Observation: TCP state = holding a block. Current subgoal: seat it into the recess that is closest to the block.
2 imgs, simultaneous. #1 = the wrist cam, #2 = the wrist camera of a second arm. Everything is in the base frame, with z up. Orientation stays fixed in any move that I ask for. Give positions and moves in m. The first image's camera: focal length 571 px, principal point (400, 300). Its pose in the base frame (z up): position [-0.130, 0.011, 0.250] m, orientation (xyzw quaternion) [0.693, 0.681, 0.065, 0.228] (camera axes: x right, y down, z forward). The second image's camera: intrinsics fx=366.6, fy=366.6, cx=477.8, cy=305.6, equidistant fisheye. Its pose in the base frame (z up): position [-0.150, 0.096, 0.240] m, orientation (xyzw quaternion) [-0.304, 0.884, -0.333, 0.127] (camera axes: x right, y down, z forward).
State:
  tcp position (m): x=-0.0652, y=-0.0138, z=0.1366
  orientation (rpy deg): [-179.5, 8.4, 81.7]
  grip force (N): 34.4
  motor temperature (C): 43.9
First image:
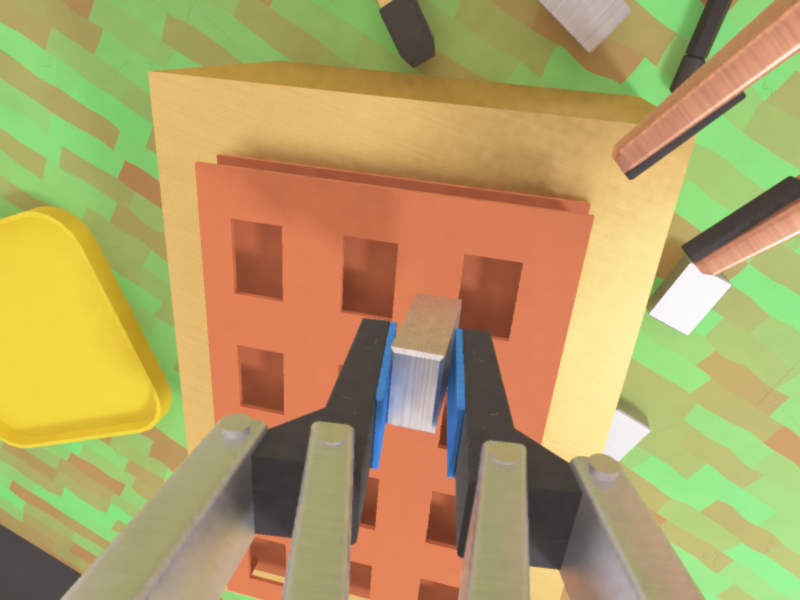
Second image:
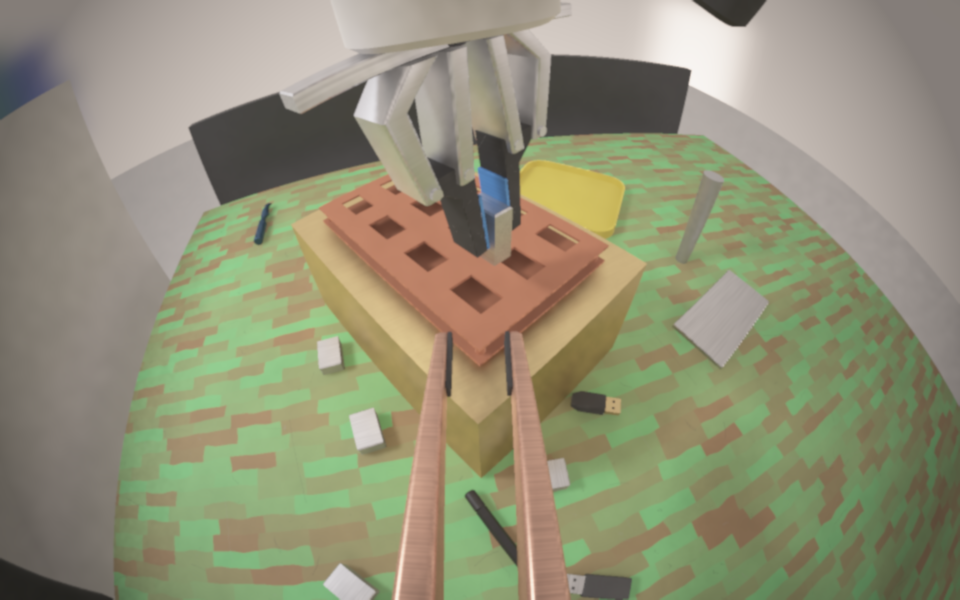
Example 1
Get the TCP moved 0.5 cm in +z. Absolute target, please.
x=-0.0652, y=-0.0138, z=0.1416
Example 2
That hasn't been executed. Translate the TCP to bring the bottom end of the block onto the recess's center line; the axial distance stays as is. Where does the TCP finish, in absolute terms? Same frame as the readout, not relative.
x=-0.0654, y=-0.0029, z=0.1366
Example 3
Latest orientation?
[-179.5, 8.4, 81.7]
